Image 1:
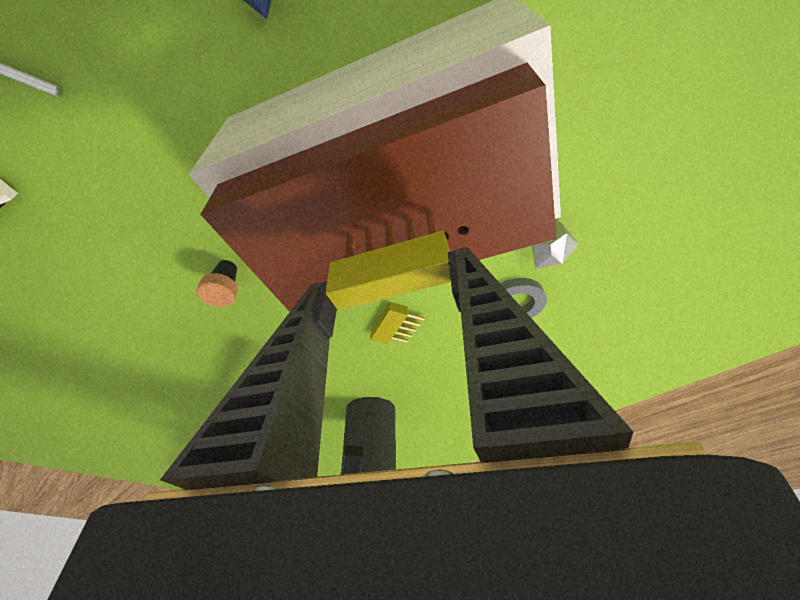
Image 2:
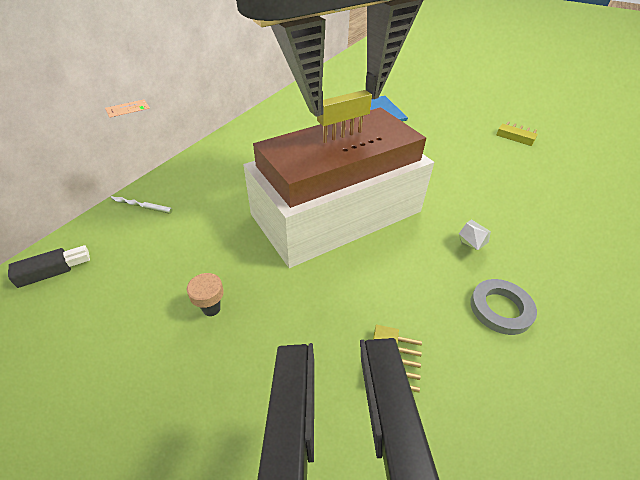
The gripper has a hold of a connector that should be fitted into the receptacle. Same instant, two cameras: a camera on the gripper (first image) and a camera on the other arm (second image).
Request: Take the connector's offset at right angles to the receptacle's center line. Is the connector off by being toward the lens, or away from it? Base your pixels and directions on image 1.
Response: Toward the lens, 10 mm.
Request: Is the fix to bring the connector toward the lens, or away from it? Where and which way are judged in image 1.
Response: Away from the lens, 10 mm.
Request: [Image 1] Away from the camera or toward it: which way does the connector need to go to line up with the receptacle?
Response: away
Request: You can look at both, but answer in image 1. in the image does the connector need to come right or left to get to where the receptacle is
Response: right
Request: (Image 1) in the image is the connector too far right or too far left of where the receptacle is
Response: too far left
